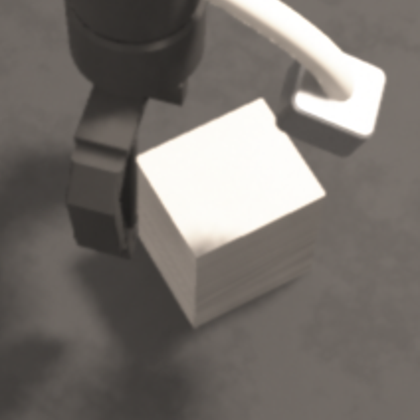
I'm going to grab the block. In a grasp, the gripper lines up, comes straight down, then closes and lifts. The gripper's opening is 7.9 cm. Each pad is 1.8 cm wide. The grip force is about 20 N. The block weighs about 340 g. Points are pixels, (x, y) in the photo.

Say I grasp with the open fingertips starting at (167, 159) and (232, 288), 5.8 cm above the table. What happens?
It's held firmly, and lifts cleanly.
